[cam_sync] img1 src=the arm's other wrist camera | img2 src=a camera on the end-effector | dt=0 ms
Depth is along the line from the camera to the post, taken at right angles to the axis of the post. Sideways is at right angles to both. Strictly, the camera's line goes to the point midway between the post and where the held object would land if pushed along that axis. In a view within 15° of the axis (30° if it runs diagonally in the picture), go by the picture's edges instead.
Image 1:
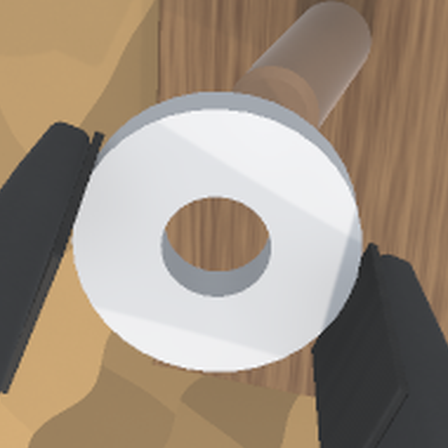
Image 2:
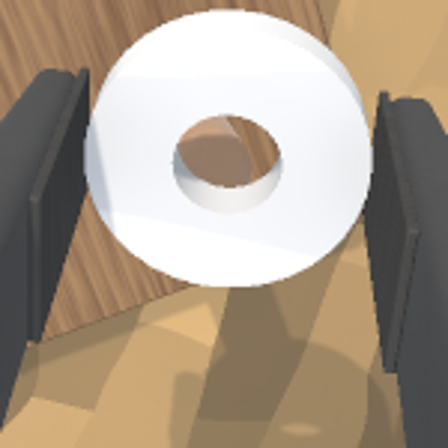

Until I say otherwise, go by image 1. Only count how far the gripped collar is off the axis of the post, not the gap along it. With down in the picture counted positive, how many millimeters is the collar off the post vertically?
9.9 mm

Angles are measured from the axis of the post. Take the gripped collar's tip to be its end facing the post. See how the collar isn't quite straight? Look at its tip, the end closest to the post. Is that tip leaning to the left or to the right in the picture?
Left

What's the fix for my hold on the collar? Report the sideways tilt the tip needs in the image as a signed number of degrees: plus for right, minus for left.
15.3°

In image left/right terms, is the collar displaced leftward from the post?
Yes
